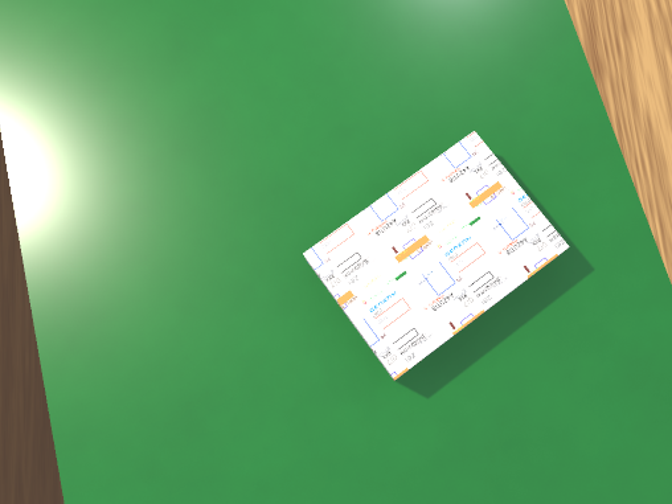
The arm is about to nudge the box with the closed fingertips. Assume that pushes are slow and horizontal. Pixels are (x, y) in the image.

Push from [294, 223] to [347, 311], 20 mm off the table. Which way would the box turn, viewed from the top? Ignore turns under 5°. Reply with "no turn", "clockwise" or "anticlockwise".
anticlockwise
